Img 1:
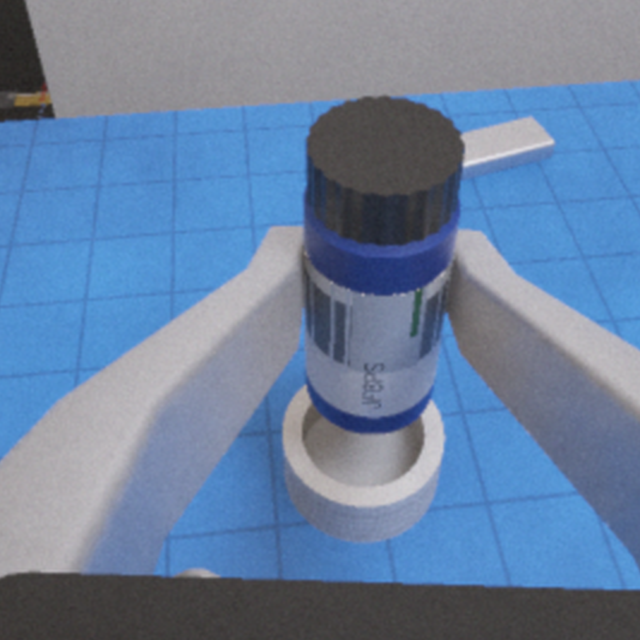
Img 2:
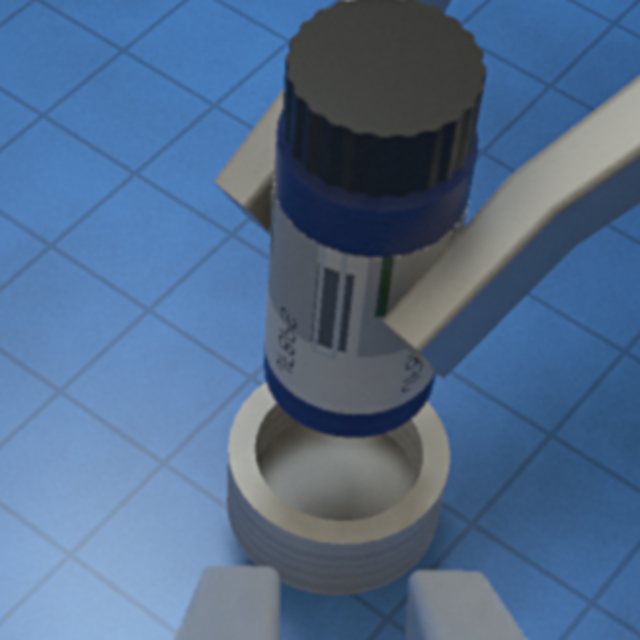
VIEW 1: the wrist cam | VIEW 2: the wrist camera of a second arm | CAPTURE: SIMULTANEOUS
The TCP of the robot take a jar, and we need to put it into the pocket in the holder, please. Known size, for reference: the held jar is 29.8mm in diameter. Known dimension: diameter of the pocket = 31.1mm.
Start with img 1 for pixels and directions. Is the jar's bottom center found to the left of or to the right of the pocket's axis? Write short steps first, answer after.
Bottom at (369, 383), pocket at (363, 430)
Gap along the axis ≈ 21.1 mm
Pushed straight in, it lands at (365, 433)
Its miss has a component of 3.0 px to the right
Scale that way ≈ 3.99 px/mm
Offset = 3.0 / 3.99 = 0.8 mm
Answer: Right
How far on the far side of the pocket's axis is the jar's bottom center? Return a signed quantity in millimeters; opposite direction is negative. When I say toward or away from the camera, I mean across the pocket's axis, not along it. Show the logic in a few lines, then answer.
Img 1: bottom at (369, 383), pocket at (363, 430)
Img 2: bottom at (348, 374), pocket at (339, 449)
Let g be the gap along the axis, d the offset away from img 1's camera, and s the offset to the right in img 1
s ≈ 0.8 mm
In img 1 it looks 10.6 mm out along the axis: 0.54 g + 0.84 d = 10.6
In img 2 it looks 13.1 mm out along the axis: 0.58 g - 0.59 d + 0.56 s = 13.1
Solving: g = 21.0 mm, d = -0.8 mm
Answer: -0.8
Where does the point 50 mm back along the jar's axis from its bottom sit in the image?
(379, 230)
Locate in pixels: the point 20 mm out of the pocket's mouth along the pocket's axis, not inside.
(366, 383)
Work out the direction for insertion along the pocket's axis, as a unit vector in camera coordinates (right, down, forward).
[-0.01, 0.74, 0.67]
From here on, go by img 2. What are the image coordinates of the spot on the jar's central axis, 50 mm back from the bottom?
(372, 173)
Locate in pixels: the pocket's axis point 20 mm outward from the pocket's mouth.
(347, 384)
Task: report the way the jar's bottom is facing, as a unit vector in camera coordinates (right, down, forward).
[-0.02, 0.54, 0.84]
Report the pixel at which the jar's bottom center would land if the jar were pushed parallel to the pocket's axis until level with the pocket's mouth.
(340, 444)
